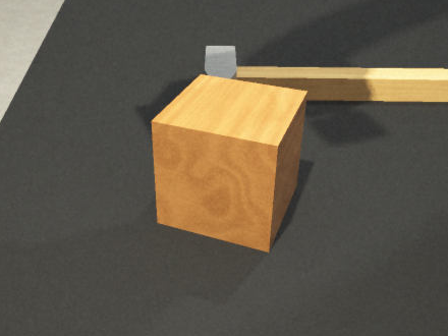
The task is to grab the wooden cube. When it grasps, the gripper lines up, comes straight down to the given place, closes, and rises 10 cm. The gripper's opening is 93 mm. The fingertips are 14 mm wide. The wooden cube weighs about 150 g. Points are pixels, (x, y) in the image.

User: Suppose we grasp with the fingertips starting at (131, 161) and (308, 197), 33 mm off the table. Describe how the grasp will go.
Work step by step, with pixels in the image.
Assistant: Way in: clear.
The fingers overlap it by 29 mm from their tips.
Width at the pads: 62 mm
Once gripped, the pads press on it head-on.
Weight: about 150 g
Center of mass: (232, 157), 28 mm horizontally from the middle of where it's gripped
The pads can hold that.
Answer: It's held firmly, and lifts cleanly.
